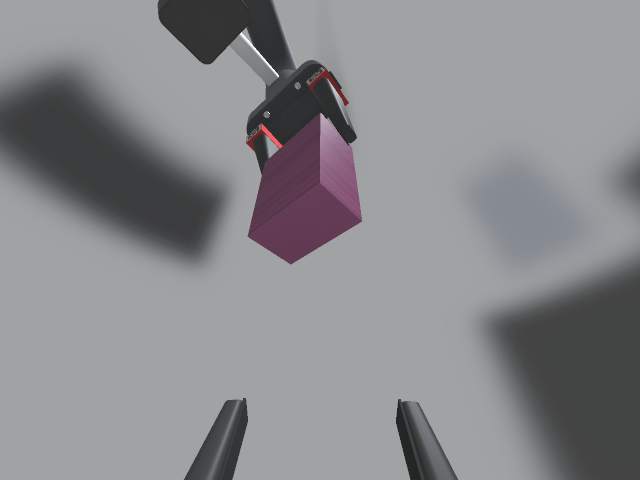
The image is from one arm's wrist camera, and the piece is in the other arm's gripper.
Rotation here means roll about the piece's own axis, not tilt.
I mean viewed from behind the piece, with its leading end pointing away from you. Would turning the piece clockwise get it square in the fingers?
no
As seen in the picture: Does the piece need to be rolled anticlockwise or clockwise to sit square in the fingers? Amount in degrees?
clockwise, 4.9°
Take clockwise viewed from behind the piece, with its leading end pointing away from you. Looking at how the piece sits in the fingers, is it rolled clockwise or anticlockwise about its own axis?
clockwise
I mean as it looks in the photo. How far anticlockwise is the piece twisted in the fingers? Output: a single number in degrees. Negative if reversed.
4.9
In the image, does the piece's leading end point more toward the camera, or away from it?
toward
